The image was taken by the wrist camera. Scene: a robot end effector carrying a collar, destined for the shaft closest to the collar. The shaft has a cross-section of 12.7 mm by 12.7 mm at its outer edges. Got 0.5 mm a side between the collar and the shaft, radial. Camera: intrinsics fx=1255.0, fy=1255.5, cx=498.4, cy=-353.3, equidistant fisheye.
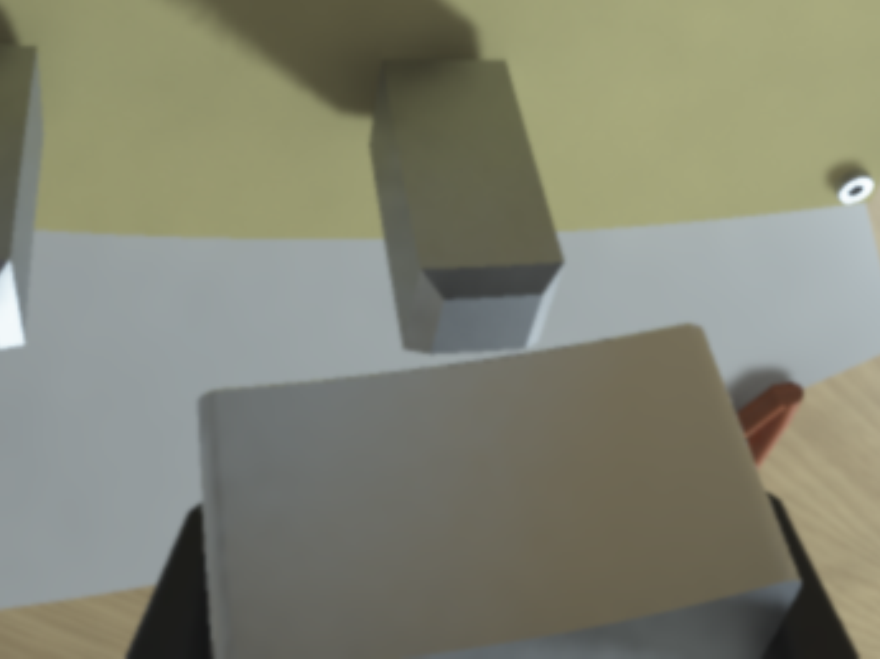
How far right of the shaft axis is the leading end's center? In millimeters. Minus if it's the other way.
-4.8

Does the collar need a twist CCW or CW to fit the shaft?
It needs a 9.6° twist CW.

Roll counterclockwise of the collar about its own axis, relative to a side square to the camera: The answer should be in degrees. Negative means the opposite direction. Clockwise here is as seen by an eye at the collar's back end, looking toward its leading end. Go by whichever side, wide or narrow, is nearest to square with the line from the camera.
-3.7

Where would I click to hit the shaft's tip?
[486, 325]

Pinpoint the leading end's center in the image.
[459, 474]

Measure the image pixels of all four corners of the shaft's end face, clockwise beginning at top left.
[444, 300], [543, 294], [525, 348], [430, 354]

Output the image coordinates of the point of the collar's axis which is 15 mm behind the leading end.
[495, 638]

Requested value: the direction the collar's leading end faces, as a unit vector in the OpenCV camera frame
[-0.19, -0.42, 0.89]

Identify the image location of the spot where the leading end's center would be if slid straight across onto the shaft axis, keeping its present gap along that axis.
[520, 469]

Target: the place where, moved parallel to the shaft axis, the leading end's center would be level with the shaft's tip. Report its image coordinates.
[429, 327]
